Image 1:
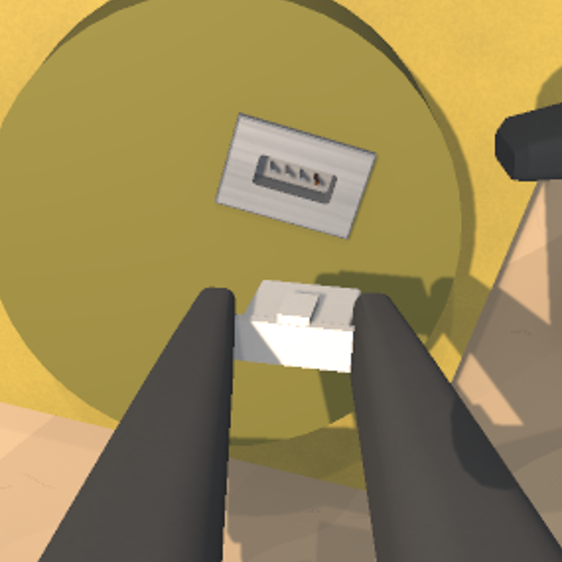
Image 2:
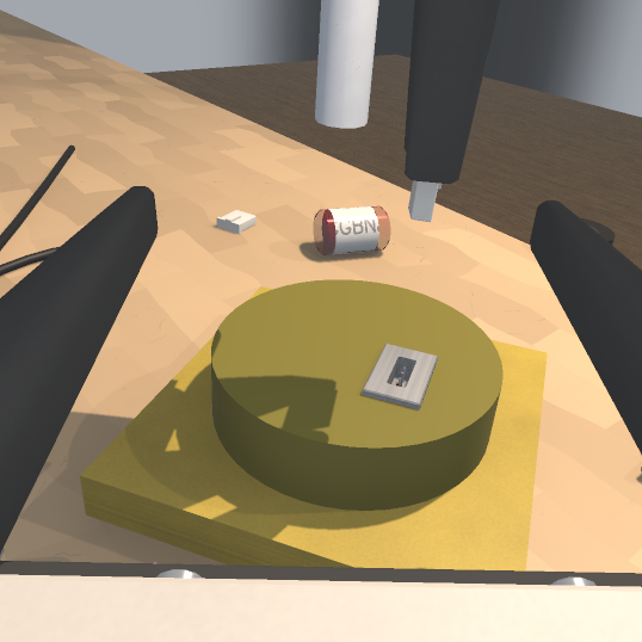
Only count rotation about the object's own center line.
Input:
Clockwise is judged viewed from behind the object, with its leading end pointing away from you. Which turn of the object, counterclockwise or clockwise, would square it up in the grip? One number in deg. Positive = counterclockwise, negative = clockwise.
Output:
0

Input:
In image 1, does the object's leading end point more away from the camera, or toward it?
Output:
away
